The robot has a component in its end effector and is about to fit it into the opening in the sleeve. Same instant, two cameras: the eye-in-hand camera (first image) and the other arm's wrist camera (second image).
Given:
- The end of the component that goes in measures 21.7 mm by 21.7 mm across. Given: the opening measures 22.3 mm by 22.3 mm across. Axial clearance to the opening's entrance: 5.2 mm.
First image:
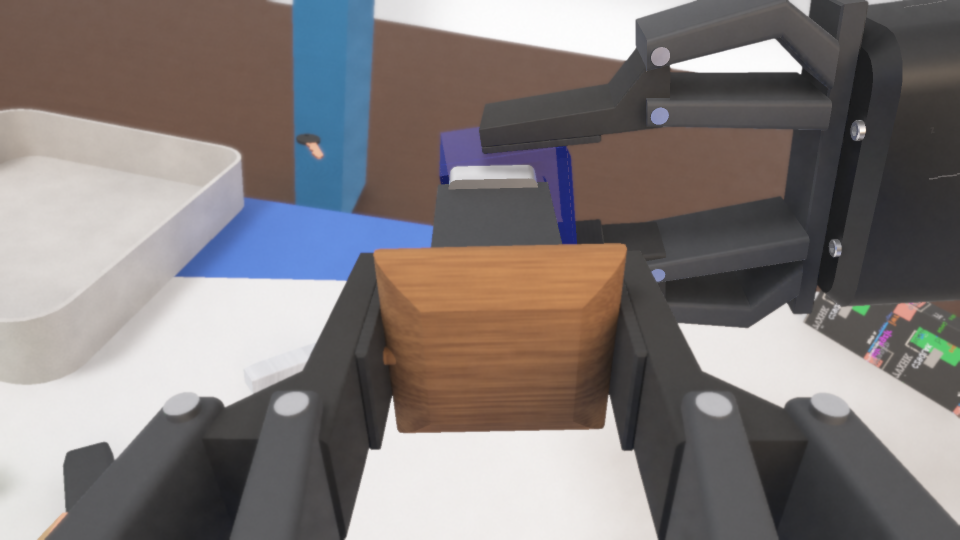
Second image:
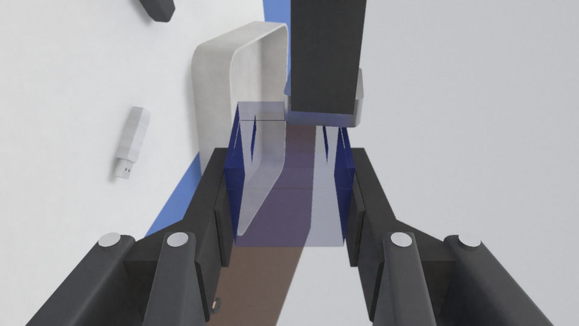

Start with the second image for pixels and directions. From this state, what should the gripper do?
Tilt the component's tail end 2 degrees towards the camera, pivoting on its leading end. Roll it 7 degrees counterclockwise, as seen from its tail end. Shift the component 10.0 mm left and 5.1 mm towards the camera. Then push it straight in.
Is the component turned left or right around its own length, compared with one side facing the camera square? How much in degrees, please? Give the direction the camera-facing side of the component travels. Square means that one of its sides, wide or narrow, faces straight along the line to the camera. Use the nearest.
1 degree left
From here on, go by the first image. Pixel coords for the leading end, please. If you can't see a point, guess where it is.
(492, 202)
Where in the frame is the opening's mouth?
(512, 224)
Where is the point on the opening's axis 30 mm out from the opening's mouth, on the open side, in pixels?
(523, 284)
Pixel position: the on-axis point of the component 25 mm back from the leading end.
(495, 251)
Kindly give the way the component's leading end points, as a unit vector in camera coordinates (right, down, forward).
[-0.01, -0.54, 0.84]
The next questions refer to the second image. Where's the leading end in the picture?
(323, 108)
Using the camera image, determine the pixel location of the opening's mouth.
(289, 130)
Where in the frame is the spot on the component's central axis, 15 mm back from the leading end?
(325, 60)
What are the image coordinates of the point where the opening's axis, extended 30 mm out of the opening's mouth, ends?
(289, 32)
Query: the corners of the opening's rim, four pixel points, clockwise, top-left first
(255, 111), (323, 111), (329, 153), (249, 153)
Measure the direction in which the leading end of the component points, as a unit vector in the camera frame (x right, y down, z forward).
[0.00, 0.80, 0.61]
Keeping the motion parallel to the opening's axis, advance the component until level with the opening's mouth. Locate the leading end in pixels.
(322, 122)
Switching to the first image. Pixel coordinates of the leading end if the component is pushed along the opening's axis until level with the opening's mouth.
(491, 193)
